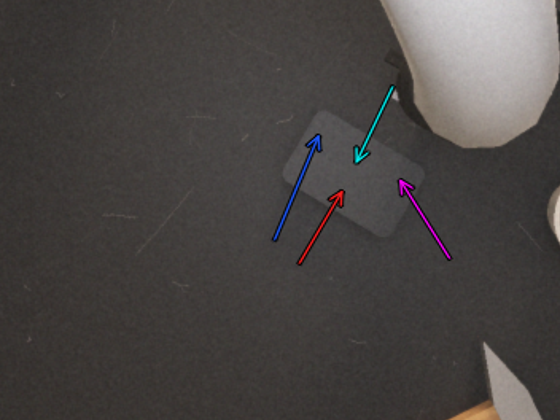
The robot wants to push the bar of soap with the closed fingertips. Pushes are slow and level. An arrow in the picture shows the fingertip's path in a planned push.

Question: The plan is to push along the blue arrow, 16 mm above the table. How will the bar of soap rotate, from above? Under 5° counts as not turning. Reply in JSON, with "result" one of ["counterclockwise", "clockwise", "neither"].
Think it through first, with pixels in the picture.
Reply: The push goes from [274, 239] to [318, 136].
In the picture, it goes mostly up.
The center of mass is at [353, 173].
The push's line passes left of the center of mass.
Pushing up, left of the center of mass, turns it clockwise.
Answer: {"result": "clockwise"}
